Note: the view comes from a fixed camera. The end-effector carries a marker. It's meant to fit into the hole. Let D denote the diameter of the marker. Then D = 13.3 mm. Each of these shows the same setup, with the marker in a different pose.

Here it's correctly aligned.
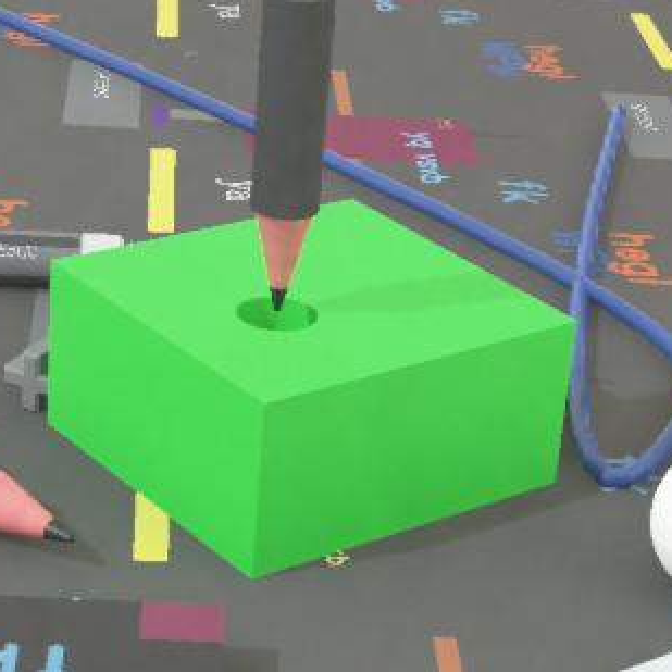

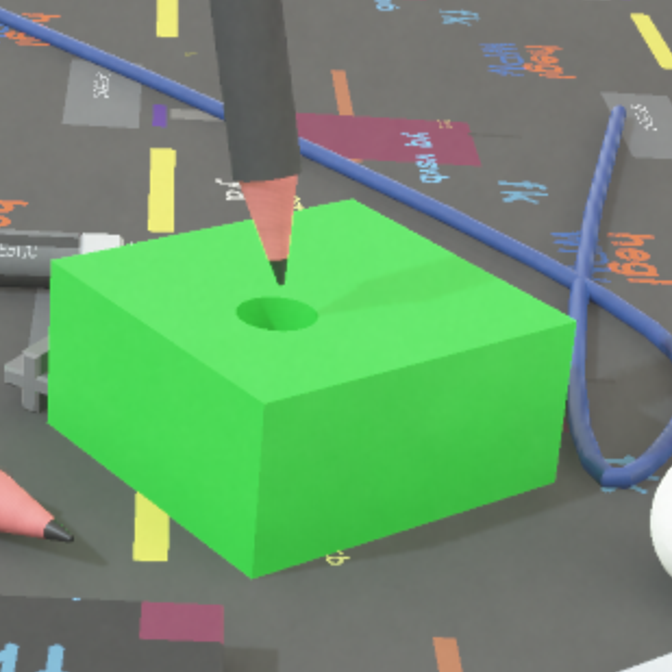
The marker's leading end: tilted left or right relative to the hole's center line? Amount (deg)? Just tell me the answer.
Right, 11°
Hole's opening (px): (276, 313)
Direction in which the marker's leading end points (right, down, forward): [0.11, 0.96, 0.27]

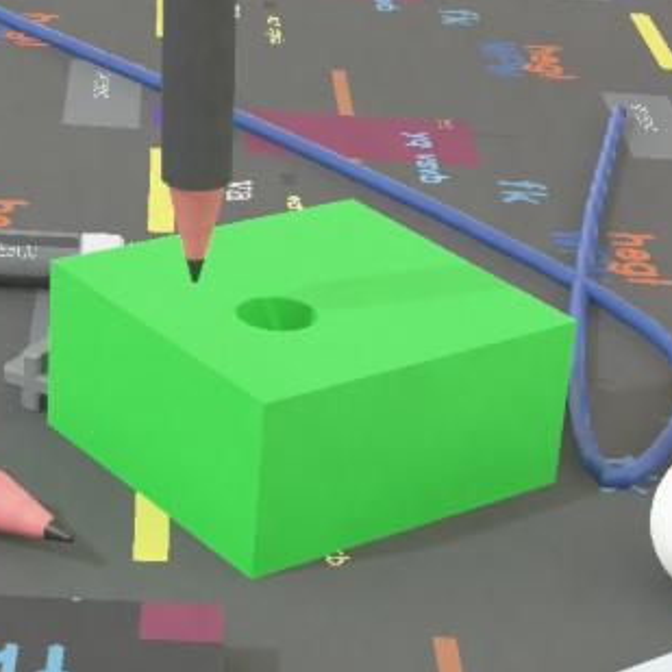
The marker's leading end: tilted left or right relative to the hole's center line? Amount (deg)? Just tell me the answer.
Right, 2°
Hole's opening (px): (276, 313)
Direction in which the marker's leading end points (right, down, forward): [-0.06, 0.88, 0.48]

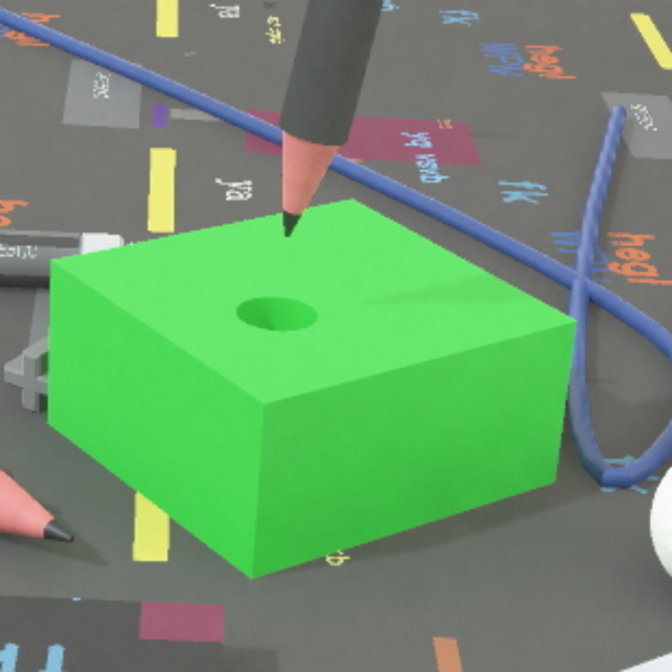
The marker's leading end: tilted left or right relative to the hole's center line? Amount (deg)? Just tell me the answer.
Left, 9°
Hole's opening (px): (276, 313)
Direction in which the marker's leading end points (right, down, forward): [-0.25, 0.88, 0.41]

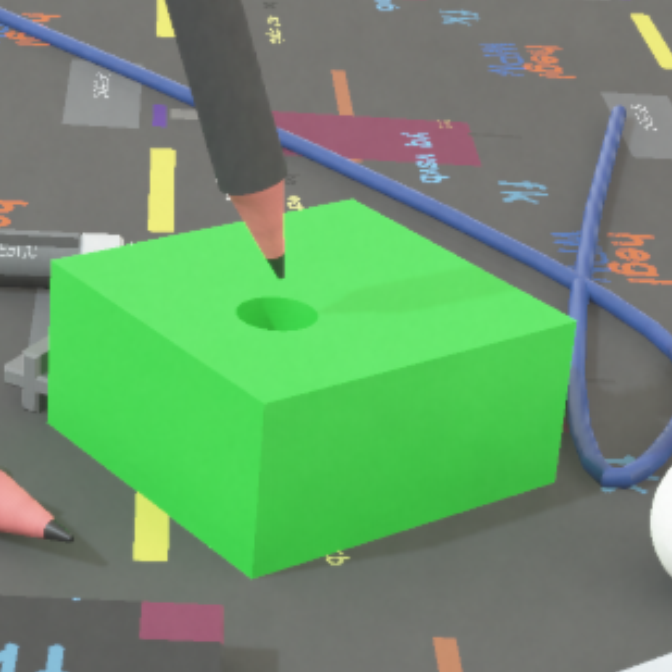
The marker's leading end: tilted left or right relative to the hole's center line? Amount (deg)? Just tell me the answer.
Right, 18°
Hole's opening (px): (276, 313)
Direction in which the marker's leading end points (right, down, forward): [0.22, 0.84, 0.50]

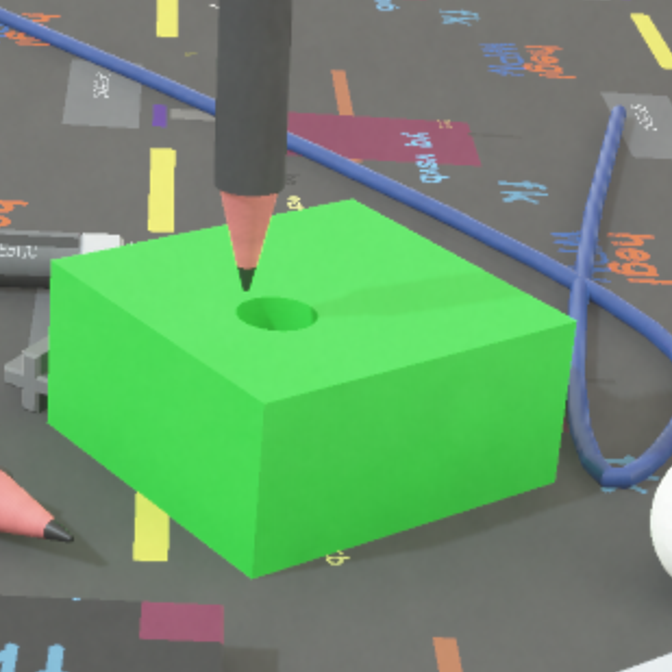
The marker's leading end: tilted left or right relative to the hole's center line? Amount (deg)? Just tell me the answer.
Right, 2°
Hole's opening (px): (276, 313)
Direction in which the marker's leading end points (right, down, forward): [-0.06, 0.90, 0.42]

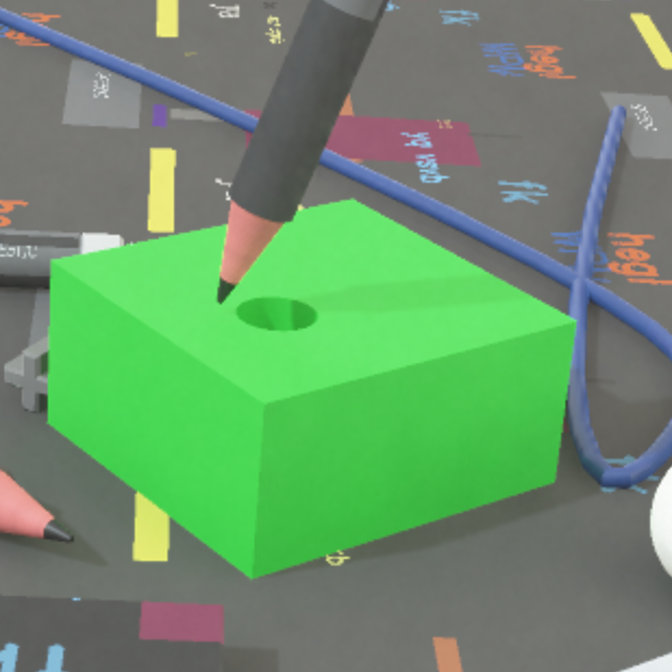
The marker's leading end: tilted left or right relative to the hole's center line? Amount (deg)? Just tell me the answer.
Left, 18°
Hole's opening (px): (276, 313)
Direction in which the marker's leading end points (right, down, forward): [-0.40, 0.84, 0.37]

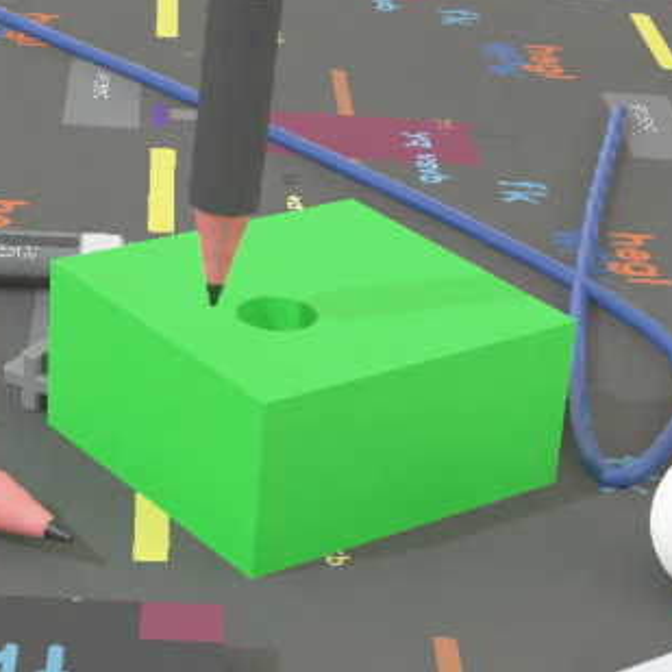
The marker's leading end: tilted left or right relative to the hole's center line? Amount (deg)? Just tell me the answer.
Left, 3°
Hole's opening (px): (276, 313)
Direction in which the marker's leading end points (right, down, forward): [-0.14, 0.88, 0.46]
